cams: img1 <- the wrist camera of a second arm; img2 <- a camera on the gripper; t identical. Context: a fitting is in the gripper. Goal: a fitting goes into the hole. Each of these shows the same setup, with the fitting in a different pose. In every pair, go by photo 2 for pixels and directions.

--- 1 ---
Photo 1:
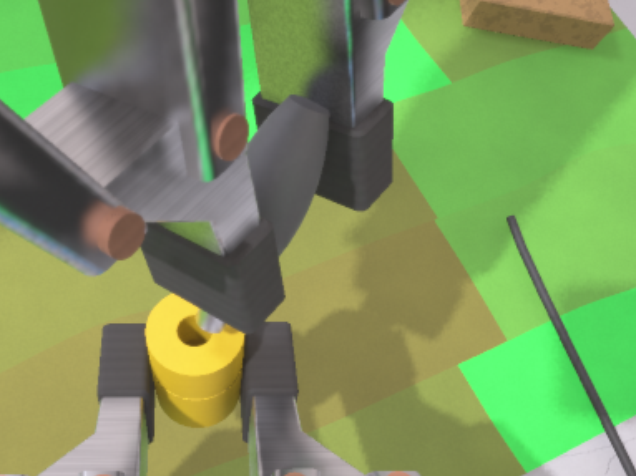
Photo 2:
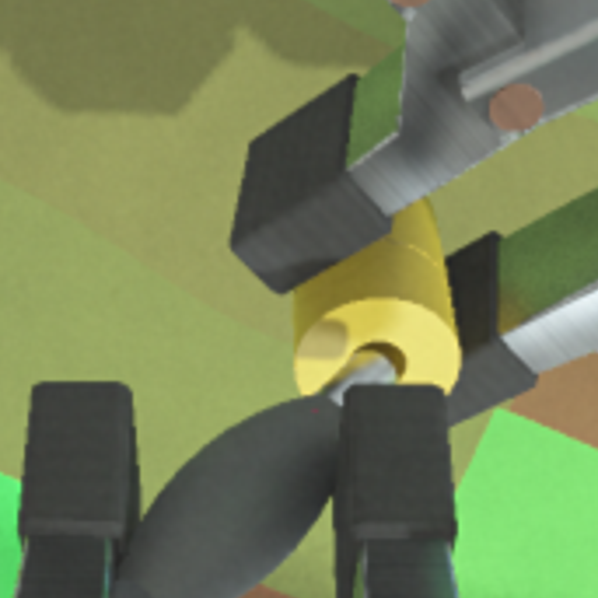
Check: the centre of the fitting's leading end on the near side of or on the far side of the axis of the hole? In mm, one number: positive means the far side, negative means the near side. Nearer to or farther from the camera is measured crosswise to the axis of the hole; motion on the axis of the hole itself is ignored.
-2.7

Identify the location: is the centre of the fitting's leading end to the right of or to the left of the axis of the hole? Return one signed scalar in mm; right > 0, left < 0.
-0.2

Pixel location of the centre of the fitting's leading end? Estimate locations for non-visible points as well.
(375, 371)

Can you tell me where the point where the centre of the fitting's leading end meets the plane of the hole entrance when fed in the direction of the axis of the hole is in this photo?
(372, 344)

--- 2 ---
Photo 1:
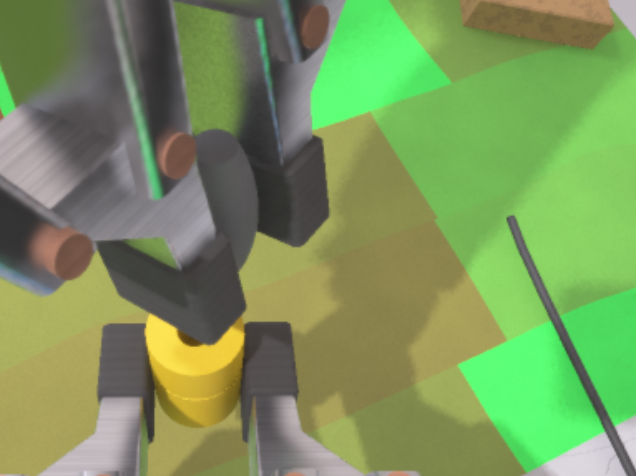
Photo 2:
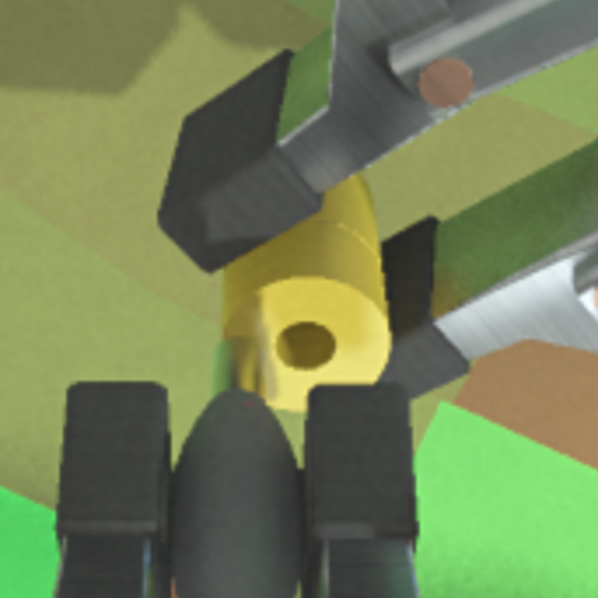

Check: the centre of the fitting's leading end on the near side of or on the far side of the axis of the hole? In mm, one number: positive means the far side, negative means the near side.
+0.7

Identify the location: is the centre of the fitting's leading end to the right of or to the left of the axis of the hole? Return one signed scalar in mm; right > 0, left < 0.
-6.5

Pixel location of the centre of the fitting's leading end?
(238, 355)

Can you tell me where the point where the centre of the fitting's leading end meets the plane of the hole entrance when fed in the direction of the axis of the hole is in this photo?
(238, 354)
